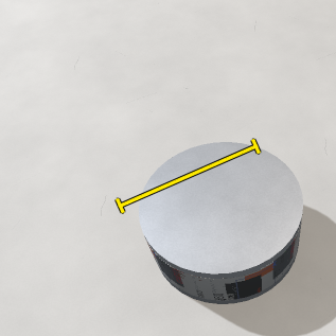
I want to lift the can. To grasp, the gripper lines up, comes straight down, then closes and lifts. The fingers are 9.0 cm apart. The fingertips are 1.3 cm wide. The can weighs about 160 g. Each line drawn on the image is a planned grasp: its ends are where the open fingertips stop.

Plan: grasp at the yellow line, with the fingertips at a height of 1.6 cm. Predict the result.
It slips out as the fingers close.
